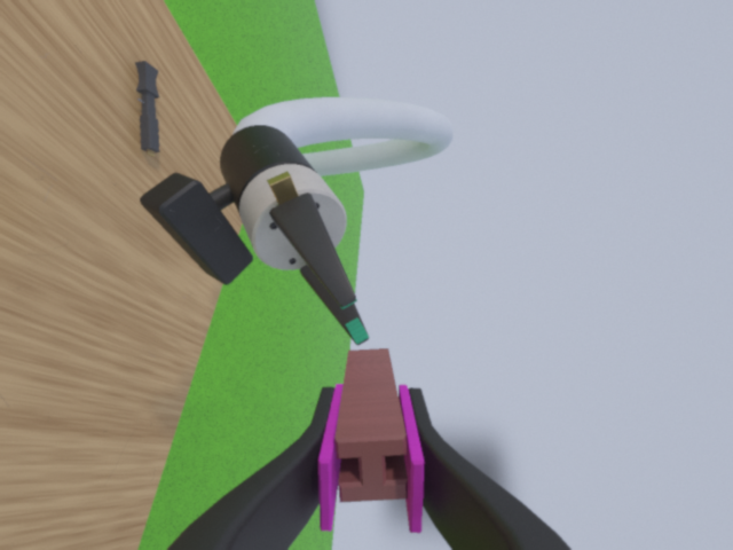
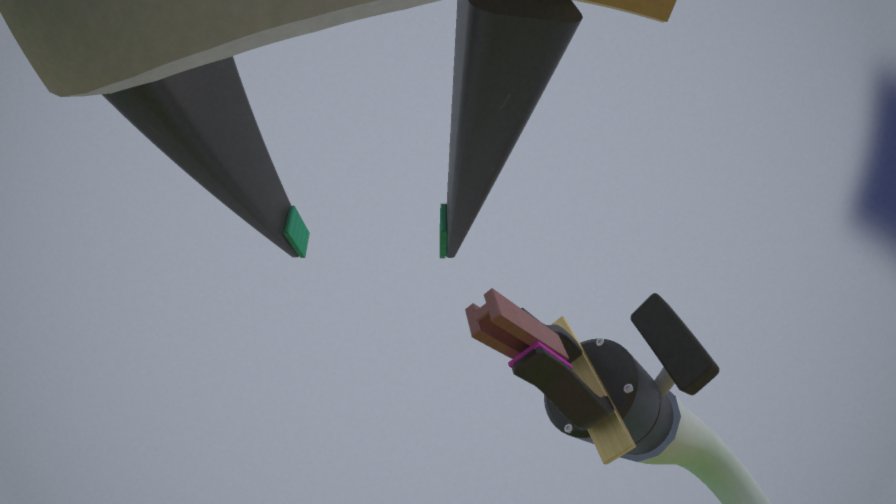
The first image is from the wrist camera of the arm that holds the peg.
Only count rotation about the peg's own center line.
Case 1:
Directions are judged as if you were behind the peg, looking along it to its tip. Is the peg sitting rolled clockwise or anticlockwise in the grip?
Anticlockwise
